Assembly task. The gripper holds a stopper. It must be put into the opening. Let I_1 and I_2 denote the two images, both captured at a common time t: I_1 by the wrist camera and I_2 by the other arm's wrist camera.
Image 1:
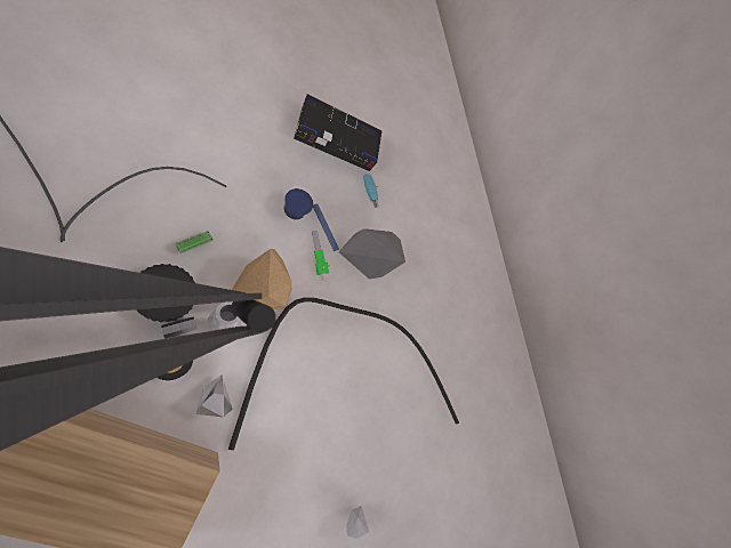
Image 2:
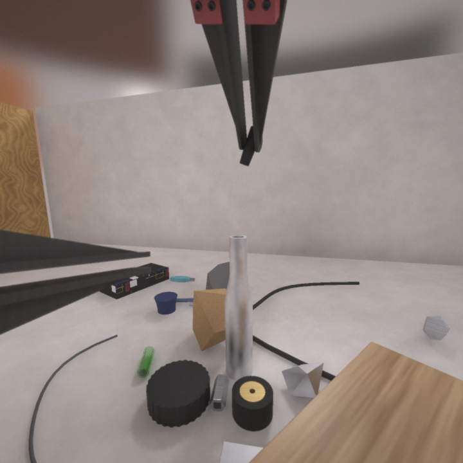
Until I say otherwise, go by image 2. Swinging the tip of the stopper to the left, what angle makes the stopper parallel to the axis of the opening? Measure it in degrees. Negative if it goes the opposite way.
-20.4
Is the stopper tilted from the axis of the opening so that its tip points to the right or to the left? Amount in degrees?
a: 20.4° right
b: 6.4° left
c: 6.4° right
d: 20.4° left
d
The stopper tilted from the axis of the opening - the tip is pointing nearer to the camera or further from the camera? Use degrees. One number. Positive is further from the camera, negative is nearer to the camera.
-3.7
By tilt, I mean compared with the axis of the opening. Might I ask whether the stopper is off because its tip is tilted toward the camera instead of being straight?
Yes
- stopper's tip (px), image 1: [240, 305]
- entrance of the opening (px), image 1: [229, 312]
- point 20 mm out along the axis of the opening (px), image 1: [230, 308]
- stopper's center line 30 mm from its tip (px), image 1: [259, 317]
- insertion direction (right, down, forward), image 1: [-0.43, 0.24, 0.87]
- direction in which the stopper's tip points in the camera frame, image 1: [-0.58, -0.08, 0.81]
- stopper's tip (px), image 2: [244, 164]
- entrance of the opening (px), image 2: [238, 236]
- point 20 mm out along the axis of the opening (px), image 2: [237, 216]
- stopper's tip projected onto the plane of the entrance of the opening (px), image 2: [244, 236]
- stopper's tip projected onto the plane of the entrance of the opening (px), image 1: [231, 321]
